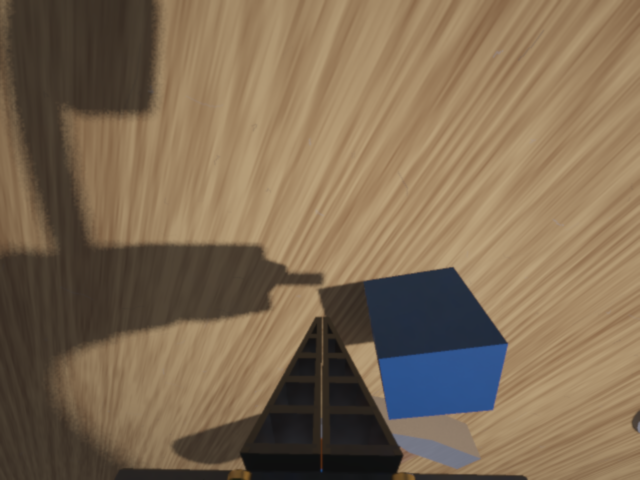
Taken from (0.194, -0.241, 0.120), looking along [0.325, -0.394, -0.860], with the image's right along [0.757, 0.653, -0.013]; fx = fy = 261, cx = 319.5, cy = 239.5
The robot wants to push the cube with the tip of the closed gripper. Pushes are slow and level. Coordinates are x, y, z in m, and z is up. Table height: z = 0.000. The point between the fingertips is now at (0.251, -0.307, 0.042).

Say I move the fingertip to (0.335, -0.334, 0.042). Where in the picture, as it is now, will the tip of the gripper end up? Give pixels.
(401, 414)

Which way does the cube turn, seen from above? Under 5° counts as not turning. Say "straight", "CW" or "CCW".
CCW
